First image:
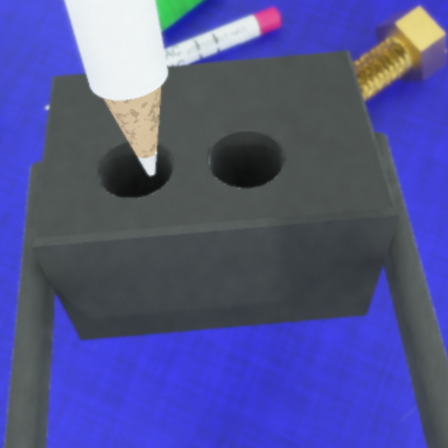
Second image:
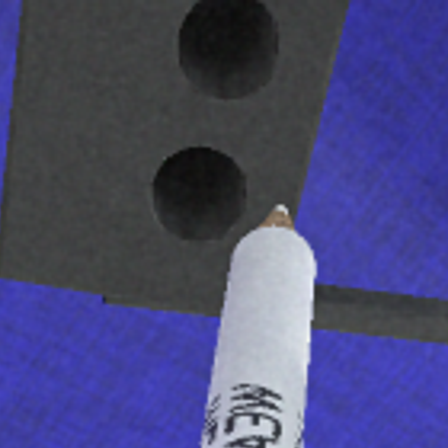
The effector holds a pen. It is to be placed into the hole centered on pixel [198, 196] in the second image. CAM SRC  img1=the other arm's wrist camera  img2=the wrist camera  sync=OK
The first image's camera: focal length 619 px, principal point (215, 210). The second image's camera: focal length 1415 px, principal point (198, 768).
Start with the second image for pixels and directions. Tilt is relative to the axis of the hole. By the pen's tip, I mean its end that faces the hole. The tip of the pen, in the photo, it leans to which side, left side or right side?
right
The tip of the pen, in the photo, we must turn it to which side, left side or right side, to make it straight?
left
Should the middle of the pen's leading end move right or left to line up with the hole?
Left
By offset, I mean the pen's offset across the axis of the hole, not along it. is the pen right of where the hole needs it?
yes
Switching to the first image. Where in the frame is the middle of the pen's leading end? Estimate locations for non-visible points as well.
(151, 173)
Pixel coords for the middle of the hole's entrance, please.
(135, 167)
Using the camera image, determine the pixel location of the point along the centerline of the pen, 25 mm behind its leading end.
(116, 25)
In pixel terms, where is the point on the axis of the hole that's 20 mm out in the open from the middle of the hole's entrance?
(114, 79)
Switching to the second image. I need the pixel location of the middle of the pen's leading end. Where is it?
(280, 208)
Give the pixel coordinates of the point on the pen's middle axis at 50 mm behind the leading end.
(256, 403)
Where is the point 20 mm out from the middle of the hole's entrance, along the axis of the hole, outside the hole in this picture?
(206, 259)
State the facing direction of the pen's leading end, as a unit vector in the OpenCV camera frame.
[0.09, -0.70, 0.71]
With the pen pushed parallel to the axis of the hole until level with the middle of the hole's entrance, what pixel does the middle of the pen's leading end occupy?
(273, 179)
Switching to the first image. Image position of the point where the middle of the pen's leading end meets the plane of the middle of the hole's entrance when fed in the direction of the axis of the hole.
(159, 209)
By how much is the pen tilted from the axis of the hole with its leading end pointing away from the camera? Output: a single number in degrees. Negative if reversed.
-8
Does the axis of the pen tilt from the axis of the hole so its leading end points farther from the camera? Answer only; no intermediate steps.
No
